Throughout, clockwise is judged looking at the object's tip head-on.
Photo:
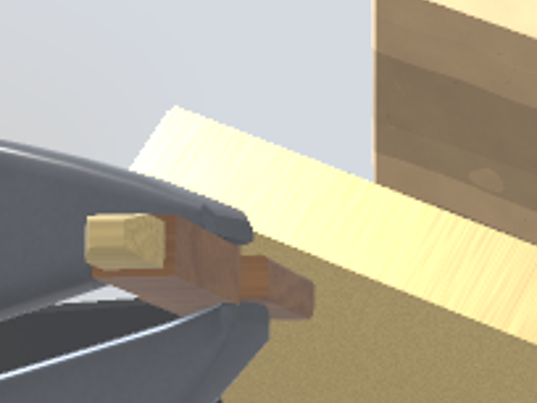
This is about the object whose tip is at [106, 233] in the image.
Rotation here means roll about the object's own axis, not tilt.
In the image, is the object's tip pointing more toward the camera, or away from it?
Toward
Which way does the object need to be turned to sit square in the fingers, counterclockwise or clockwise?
Counterclockwise
